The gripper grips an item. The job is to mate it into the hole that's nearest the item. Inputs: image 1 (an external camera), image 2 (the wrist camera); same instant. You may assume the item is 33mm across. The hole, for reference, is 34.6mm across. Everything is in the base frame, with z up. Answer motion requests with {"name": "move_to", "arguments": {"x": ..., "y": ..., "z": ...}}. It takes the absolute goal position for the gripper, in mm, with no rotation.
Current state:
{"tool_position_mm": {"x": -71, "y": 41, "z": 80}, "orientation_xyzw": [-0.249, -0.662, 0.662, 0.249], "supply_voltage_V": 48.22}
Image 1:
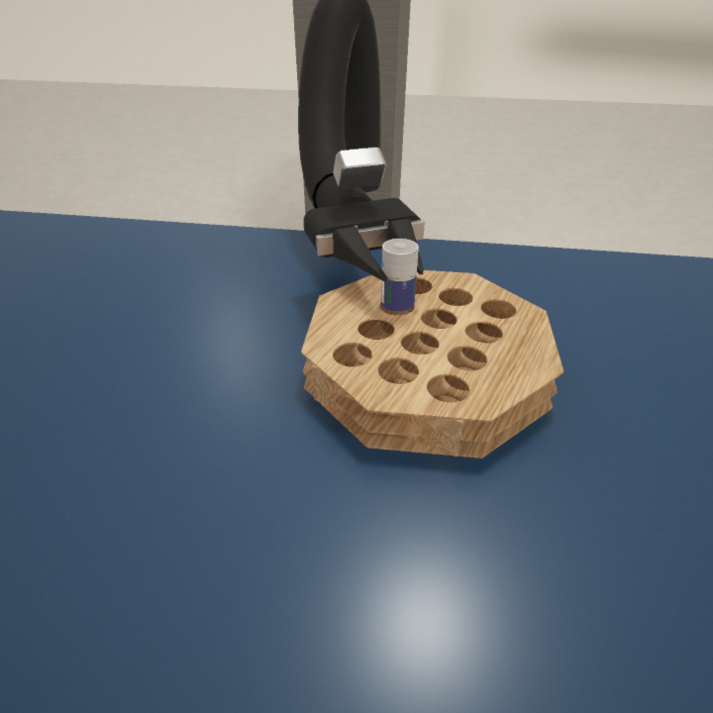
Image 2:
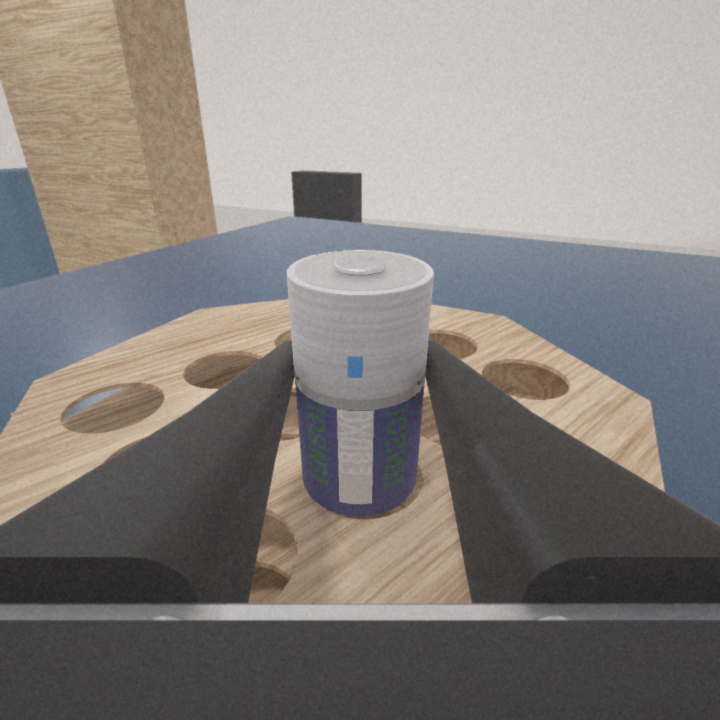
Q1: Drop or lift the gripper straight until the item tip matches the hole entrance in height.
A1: {"name": "move_to", "arguments": {"x": -71, "y": 41, "z": 78}}
